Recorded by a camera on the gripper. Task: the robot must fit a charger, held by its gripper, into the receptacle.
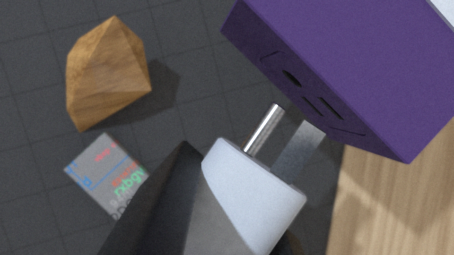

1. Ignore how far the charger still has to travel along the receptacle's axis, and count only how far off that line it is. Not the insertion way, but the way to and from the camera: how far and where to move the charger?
3 mm closer to the camera
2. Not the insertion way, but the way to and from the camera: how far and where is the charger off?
3 mm too far from the camera
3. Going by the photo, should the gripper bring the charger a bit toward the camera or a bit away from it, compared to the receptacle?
A bit toward the camera, 3 mm.
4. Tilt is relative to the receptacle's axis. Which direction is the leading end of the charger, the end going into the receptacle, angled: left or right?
left
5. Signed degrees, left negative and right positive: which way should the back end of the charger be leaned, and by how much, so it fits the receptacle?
-8°
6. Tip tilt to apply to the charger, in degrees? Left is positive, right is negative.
-8°
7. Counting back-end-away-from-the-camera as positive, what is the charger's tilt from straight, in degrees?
2 degrees
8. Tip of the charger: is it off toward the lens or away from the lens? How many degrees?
Toward the lens, 2°
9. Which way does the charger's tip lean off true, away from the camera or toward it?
Toward
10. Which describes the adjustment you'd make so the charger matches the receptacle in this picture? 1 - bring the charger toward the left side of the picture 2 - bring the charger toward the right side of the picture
1
